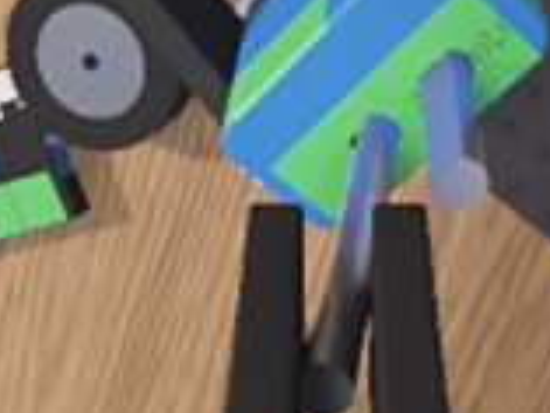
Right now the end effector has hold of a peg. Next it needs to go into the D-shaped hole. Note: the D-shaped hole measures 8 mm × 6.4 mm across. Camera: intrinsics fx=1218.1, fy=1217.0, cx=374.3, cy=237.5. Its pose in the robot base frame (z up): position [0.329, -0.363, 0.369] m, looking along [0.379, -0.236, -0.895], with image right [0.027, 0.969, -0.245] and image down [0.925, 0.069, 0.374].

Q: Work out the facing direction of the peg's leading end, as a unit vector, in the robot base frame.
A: [-0.13, -0.15, -0.98]
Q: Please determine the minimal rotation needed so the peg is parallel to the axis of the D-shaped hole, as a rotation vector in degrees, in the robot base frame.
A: [-5, 3, 0]
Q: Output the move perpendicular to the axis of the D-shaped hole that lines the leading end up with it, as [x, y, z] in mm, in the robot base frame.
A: [1.9, 0.0, -0.4]
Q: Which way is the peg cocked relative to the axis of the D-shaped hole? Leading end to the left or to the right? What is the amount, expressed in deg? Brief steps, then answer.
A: Leading end at x=374, y=136
50 mm back along its center line: x=333, y=324
If it were straight, that would be at x=375, y=344
The difference has a component of 41.2 px to the left
At about 8.83 px/mm, that's 41.2 / 8.83 = 4.7 mm
Its rear end leans asin(4.7 / 50) = 5° that way, so its leading end points to the right
Final answer: right, 5°
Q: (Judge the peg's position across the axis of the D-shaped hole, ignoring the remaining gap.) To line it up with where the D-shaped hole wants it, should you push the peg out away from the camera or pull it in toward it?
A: Push out
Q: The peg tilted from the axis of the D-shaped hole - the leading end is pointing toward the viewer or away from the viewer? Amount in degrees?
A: away, 3°
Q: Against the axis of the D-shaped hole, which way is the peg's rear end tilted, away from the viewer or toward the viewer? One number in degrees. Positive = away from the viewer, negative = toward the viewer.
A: -3
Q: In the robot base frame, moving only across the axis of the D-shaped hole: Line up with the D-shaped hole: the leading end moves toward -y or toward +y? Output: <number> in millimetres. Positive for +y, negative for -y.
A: 0.0
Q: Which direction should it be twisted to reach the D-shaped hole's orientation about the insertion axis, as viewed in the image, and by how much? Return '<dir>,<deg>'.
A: clockwise,26
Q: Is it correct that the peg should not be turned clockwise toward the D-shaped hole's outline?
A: No
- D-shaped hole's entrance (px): x=375, y=138
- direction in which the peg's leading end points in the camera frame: [0.09, -0.50, 0.86]
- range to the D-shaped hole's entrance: 18.5 cm
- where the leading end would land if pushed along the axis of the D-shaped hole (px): x=374, y=126
